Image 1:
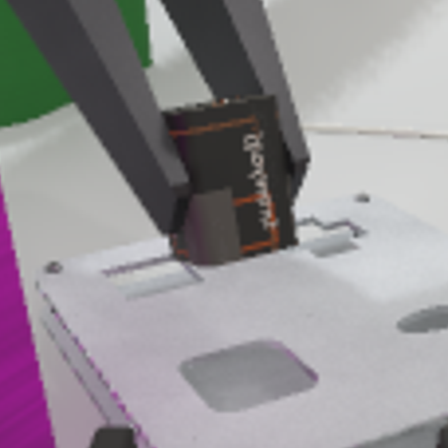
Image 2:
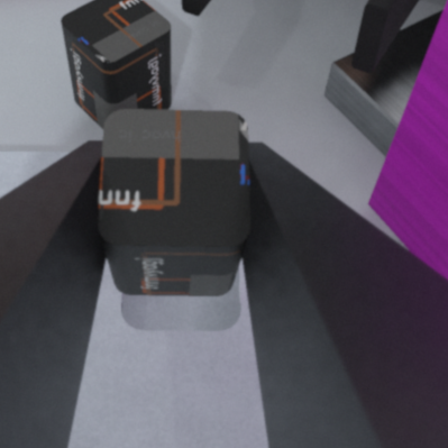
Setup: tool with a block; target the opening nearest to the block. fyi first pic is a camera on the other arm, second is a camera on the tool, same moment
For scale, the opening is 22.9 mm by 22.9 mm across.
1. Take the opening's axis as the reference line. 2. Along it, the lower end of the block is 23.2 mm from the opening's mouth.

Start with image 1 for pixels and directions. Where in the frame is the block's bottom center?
[233, 250]
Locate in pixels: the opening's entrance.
[247, 373]
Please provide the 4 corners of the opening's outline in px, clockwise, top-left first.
[171, 363], [273, 335], [327, 384], [218, 418]
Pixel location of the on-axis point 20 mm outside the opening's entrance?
[241, 278]
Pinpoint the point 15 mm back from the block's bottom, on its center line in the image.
[219, 167]
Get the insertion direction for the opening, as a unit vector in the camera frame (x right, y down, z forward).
[0.04, 0.83, 0.55]
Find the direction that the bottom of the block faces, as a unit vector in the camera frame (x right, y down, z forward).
[0.15, 0.92, 0.37]
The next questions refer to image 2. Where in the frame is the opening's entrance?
[181, 276]
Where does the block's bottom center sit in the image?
[174, 238]
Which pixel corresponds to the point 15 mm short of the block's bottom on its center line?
[174, 205]
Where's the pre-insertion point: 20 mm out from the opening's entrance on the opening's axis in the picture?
[182, 221]
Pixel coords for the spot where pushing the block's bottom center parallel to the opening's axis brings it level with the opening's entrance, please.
[174, 301]
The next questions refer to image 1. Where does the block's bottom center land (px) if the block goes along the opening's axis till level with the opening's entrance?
[241, 360]
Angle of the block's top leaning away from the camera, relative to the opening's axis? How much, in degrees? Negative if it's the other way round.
12
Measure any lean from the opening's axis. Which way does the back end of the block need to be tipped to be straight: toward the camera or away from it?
The back end needs to be tipped toward the camera.
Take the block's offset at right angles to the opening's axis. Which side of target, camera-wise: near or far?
Far.
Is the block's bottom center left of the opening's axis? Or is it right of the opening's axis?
left
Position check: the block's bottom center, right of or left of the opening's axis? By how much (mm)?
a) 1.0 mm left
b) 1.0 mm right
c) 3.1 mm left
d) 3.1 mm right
a
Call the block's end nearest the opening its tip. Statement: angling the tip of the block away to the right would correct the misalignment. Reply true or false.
false
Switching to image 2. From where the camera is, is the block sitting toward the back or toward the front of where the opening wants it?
front
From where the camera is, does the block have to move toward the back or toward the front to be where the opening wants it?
back
